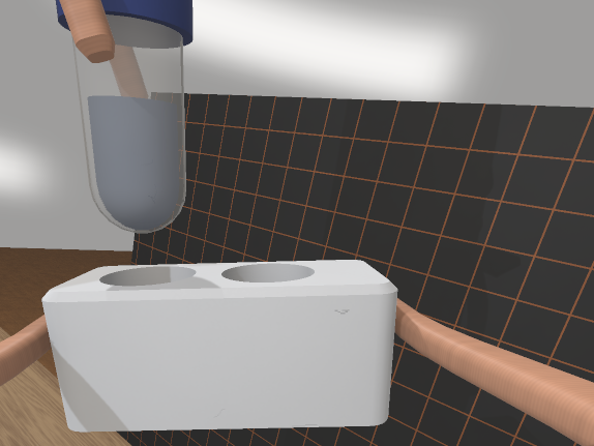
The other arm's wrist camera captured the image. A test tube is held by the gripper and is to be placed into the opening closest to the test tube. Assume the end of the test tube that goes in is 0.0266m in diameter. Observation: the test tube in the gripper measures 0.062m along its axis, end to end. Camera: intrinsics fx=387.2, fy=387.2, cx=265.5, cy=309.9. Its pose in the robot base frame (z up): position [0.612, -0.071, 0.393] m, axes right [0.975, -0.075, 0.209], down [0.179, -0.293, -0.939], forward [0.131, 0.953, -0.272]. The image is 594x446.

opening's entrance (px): (149, 275)
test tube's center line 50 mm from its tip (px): (128, 33)
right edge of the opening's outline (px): (195, 271)
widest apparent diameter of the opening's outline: 97 px
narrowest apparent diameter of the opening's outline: 18 px
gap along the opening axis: 12.2 mm
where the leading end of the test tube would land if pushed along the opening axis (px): (147, 271)
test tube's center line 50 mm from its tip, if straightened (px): (119, 38)

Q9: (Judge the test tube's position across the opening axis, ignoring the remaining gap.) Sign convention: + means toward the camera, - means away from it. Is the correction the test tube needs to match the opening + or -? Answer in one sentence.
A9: The correction is +.

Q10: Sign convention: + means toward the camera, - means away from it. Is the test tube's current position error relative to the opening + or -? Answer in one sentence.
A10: The error is -.

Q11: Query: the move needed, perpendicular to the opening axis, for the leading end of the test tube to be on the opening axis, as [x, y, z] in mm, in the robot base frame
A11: [1.7, -5.3, 0.4]

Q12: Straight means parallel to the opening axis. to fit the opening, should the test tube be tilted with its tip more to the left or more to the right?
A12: right

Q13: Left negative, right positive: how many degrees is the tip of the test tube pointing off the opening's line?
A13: -3°

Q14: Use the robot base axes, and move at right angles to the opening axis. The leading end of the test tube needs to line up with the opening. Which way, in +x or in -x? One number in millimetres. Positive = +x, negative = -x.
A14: 1.7

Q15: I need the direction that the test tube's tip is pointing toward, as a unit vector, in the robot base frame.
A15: [0.16, 0.09, -0.98]

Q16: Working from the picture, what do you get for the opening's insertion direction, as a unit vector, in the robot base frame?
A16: [0.24, 0.00, -0.97]

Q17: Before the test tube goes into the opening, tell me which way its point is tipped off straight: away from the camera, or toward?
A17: Away
